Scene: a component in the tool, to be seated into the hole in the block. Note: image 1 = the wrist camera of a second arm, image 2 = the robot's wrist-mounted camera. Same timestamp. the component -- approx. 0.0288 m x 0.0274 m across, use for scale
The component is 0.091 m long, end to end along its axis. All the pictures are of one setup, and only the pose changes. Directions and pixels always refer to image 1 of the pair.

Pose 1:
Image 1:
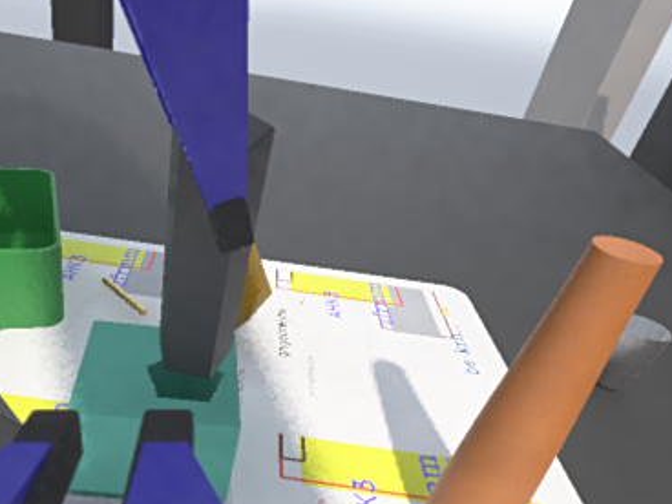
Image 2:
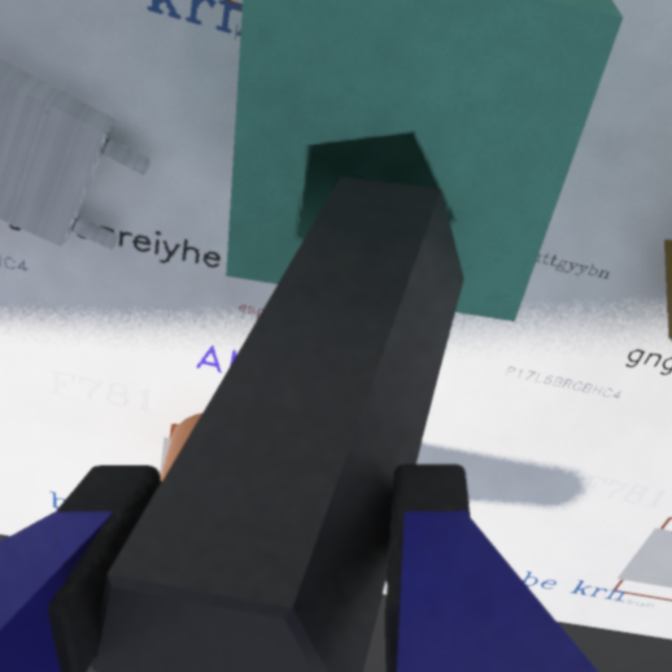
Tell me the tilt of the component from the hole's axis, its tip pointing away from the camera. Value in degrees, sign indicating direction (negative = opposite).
+11.6
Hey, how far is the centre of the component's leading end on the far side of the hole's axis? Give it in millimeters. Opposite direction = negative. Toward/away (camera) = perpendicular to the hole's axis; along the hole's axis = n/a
+4
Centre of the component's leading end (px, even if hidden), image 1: (192, 352)
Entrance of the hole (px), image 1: (185, 377)
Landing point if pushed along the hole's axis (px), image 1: (190, 371)

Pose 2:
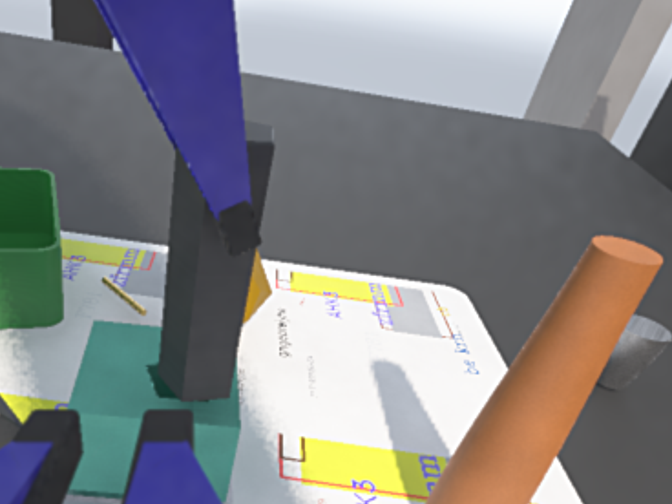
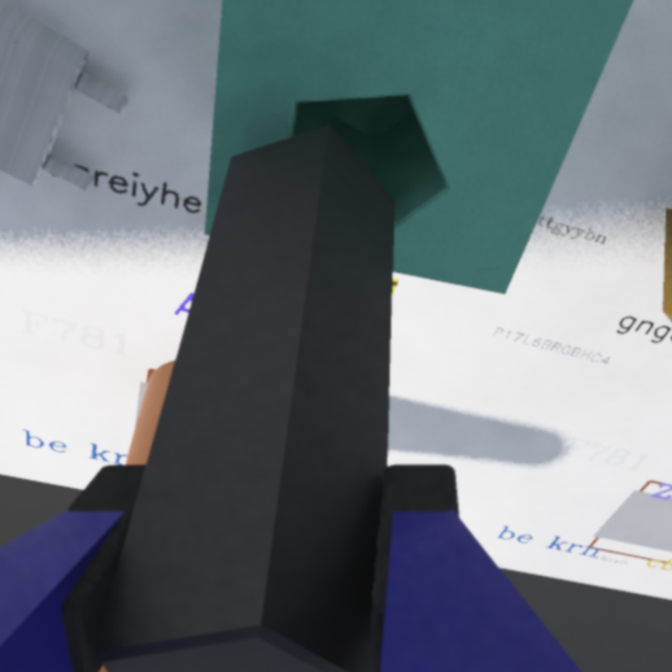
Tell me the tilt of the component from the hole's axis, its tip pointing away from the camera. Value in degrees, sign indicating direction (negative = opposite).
0.0
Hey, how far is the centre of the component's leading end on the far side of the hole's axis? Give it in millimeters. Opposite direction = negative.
-8
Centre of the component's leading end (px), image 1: (197, 380)
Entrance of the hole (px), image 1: (185, 377)
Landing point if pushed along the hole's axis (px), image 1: (196, 391)

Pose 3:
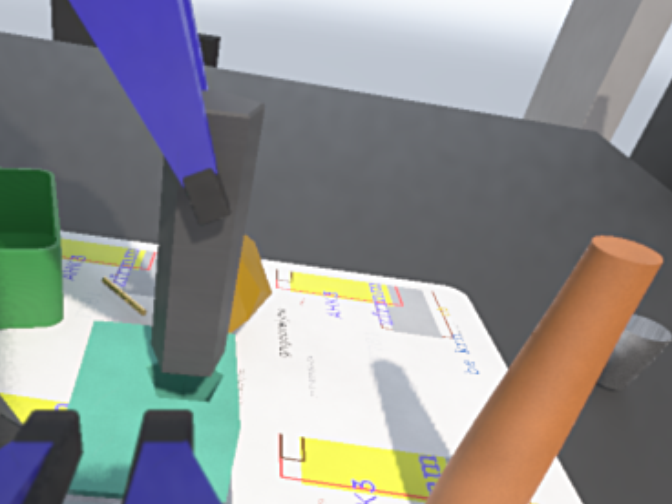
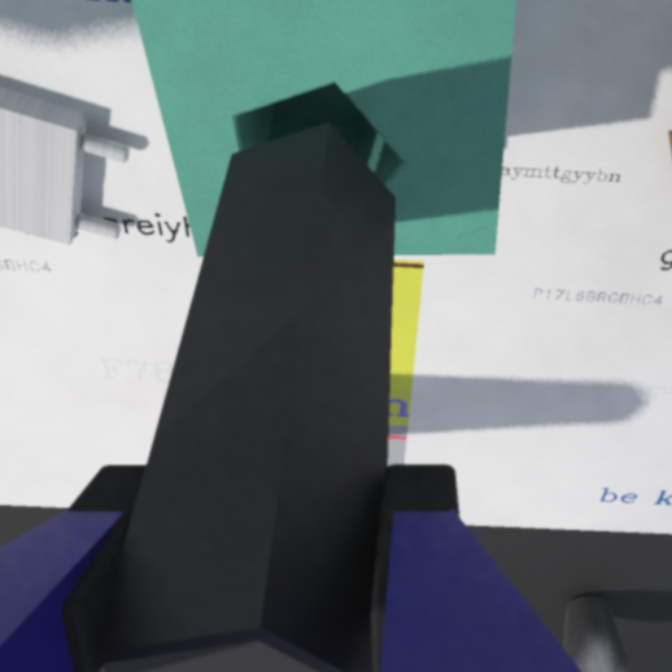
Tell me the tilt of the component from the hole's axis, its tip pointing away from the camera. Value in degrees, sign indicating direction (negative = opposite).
0.0
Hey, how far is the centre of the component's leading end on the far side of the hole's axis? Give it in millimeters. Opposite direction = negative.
0
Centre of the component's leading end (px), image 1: (187, 356)
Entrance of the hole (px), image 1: (185, 377)
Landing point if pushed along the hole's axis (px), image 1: (185, 377)

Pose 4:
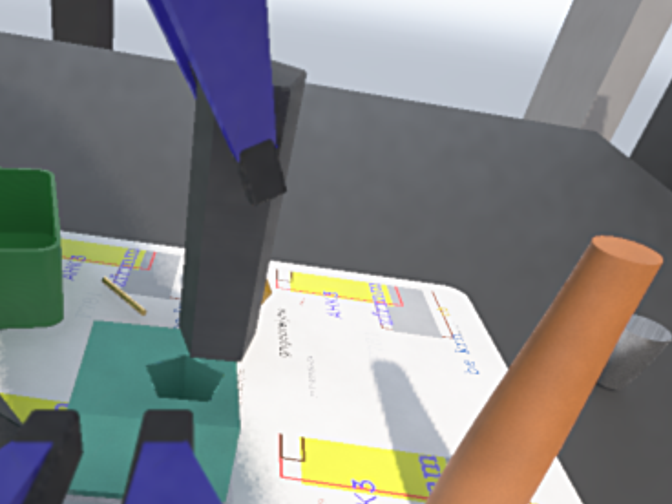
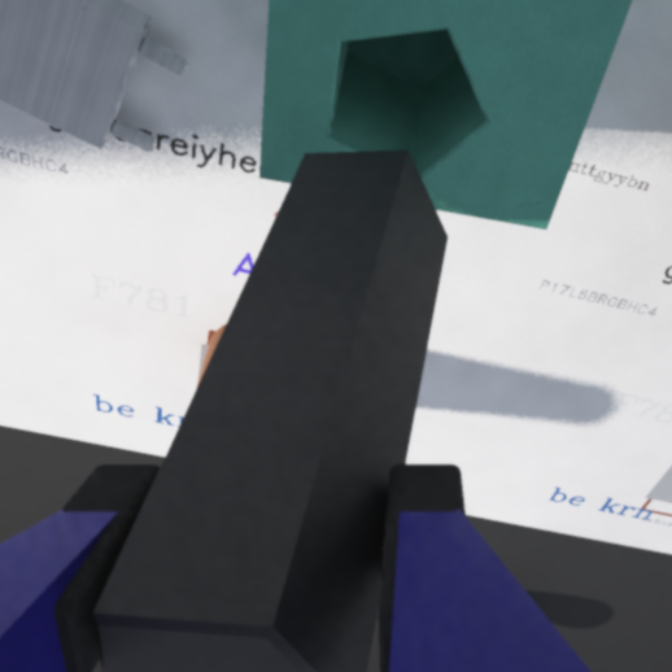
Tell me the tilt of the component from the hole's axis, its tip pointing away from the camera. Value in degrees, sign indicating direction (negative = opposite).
+6.0
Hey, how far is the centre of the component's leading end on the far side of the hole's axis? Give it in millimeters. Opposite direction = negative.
-3
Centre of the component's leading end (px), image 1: (216, 339)
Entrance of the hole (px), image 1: (185, 377)
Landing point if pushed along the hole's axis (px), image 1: (209, 386)
